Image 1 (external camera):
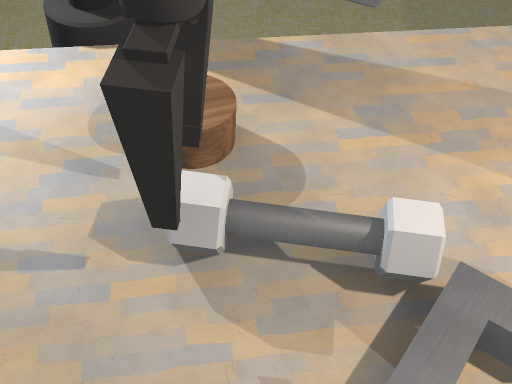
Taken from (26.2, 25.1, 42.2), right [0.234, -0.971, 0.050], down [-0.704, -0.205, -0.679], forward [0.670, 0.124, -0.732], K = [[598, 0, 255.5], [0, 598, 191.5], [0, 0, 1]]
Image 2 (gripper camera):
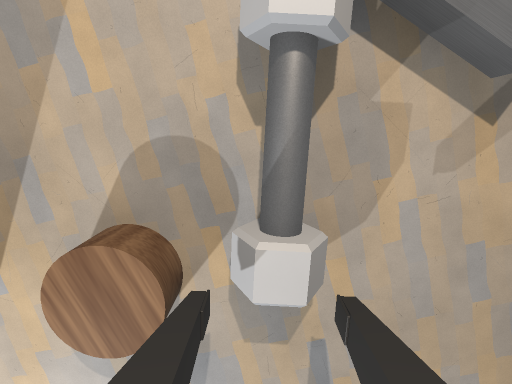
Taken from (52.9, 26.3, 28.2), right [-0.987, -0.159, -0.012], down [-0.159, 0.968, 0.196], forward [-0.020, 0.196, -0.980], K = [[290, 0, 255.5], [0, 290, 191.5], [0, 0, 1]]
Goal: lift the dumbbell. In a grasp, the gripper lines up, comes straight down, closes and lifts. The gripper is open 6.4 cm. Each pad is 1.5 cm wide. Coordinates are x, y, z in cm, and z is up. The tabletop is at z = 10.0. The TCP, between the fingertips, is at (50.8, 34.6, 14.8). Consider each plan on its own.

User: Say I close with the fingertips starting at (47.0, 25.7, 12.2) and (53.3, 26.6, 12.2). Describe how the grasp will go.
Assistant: It's held firmly, and lifts cleanly.

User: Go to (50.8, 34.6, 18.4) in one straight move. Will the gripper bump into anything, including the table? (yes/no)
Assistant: no

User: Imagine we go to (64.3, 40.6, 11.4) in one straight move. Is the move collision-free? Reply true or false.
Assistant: false
